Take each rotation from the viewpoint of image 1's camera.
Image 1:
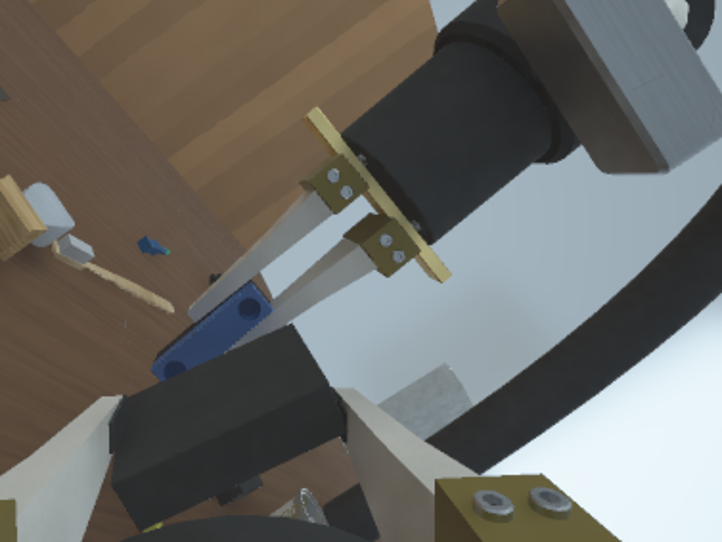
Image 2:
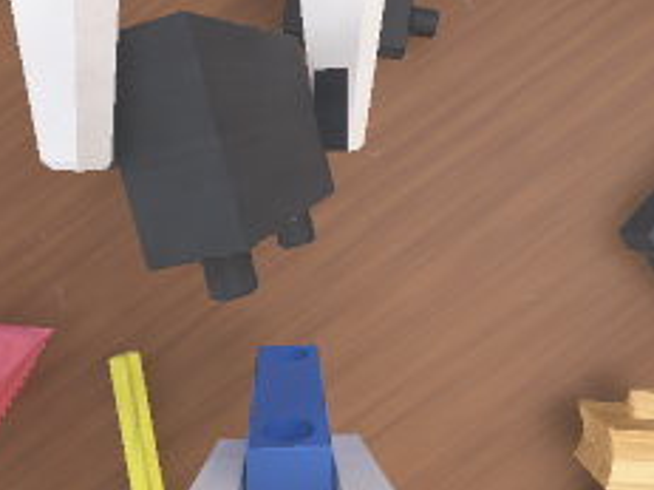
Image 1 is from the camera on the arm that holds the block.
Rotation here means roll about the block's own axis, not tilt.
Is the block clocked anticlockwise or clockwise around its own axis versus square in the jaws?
anticlockwise
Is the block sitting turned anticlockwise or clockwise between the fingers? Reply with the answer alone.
anticlockwise
